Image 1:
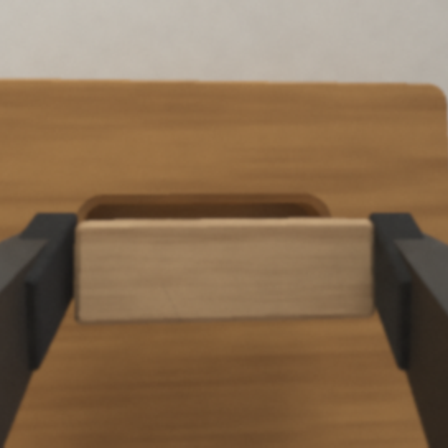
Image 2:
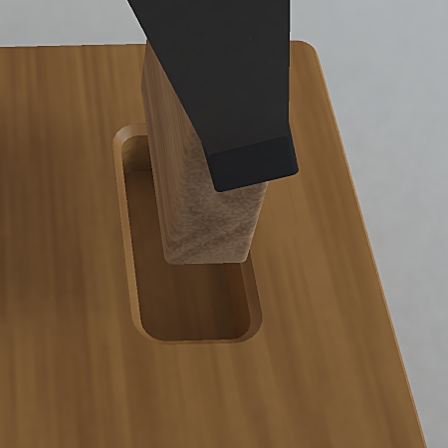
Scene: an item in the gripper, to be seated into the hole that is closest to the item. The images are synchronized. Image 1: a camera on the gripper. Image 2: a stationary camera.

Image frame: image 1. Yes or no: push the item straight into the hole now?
Yes. It's lined up and straight, so push it straight in.
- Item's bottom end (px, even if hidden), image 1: (204, 258)
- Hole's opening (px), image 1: (205, 253)
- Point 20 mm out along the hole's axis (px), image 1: (214, 257)
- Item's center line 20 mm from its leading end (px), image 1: (214, 263)
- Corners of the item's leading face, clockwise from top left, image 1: (91, 225), (314, 222), (315, 291), (89, 296)
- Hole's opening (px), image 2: (183, 224)
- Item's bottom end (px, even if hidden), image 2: (190, 168)
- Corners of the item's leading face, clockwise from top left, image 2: (144, 86), (208, 85), (242, 261), (169, 263)
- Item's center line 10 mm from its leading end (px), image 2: (196, 136)
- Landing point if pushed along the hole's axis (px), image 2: (180, 218)
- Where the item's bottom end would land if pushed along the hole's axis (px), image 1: (197, 255)
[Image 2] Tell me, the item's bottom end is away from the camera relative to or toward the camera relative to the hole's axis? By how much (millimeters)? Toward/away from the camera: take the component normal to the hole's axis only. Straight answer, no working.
1.6 mm away
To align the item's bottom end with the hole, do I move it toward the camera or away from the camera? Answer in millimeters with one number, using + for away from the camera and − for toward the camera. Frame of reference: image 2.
-1.6
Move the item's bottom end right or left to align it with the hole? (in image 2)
Right
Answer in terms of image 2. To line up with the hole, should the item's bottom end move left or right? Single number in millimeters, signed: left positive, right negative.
-0.8
